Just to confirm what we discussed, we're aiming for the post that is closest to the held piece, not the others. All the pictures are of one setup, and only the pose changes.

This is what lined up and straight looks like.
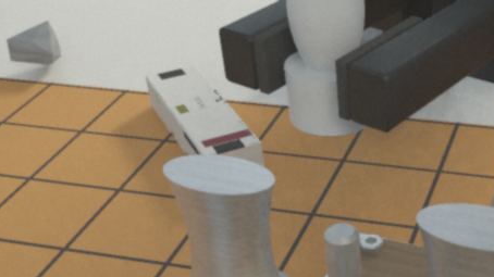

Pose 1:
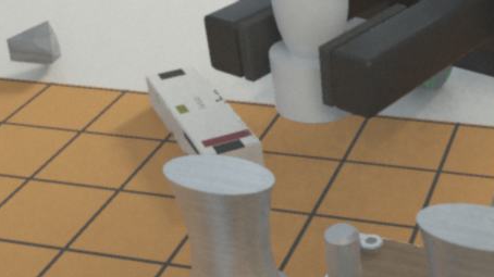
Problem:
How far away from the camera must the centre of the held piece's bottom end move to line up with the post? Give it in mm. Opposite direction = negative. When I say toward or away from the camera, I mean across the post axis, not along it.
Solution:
-2.2
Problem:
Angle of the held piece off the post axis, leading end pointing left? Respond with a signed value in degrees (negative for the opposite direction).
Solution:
0
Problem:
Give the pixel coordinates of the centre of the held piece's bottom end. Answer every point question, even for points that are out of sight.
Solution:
(318, 103)
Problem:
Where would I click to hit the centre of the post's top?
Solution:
(341, 230)

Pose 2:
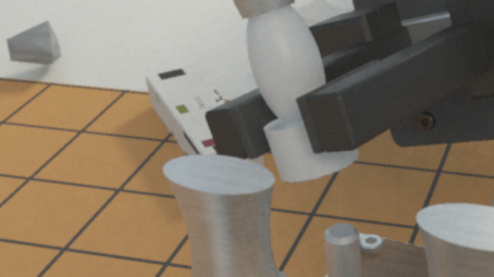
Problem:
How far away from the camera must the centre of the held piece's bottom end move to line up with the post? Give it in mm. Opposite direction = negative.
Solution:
-3.0
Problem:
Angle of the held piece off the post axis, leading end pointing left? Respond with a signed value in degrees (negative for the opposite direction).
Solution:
-13
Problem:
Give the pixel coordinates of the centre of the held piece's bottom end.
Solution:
(320, 167)
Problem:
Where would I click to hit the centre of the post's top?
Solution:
(341, 230)

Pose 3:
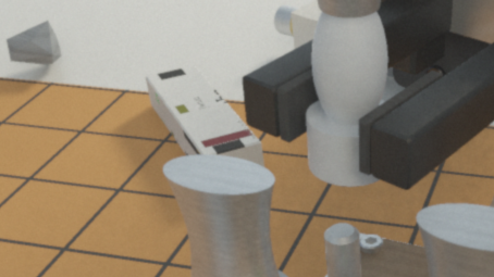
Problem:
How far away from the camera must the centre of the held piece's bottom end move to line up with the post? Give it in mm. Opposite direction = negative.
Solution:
2.6
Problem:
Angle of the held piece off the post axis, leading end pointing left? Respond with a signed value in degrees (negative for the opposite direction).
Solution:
2
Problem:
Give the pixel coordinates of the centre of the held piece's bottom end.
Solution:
(351, 163)
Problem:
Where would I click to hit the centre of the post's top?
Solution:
(341, 230)

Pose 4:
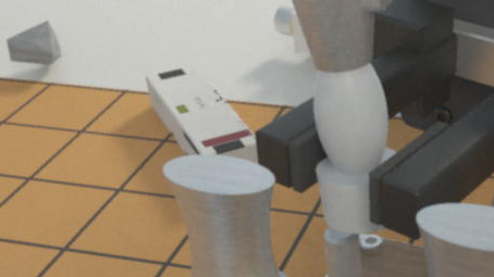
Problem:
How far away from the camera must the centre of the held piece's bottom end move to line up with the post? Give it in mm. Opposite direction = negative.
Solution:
4.5
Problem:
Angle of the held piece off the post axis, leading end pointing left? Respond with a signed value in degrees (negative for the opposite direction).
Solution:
-5
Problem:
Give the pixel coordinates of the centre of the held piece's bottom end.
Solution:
(365, 212)
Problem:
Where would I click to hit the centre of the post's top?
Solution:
(341, 230)

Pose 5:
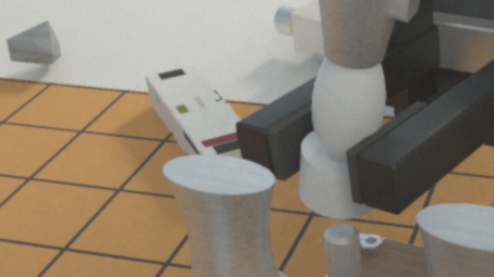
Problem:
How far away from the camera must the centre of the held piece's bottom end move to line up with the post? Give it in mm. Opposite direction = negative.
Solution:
0.1
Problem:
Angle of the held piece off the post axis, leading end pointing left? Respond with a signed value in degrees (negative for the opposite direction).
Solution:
8
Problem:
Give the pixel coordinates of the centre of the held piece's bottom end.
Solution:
(339, 193)
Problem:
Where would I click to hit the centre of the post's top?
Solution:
(341, 230)

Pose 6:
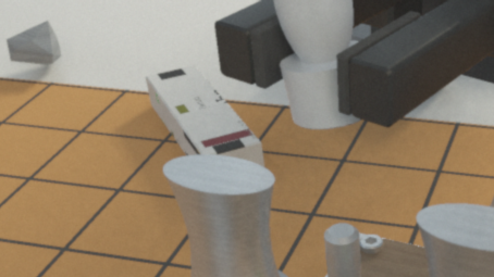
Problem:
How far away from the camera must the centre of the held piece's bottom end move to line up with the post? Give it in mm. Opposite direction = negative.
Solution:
1.2
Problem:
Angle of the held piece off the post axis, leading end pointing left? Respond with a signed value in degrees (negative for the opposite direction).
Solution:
-7
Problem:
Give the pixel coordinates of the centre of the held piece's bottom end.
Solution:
(336, 111)
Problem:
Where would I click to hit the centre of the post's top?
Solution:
(341, 230)

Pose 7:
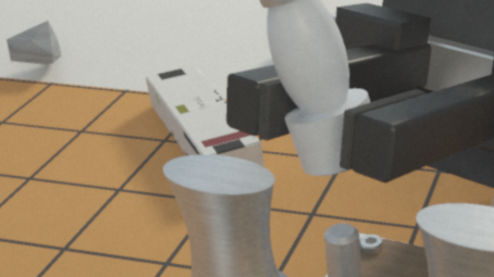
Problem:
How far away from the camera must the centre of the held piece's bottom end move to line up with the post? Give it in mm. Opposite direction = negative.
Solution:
0.1
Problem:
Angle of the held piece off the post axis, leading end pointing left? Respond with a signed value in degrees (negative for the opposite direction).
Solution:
-14
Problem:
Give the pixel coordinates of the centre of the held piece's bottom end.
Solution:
(343, 157)
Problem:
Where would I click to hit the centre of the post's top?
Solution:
(341, 230)
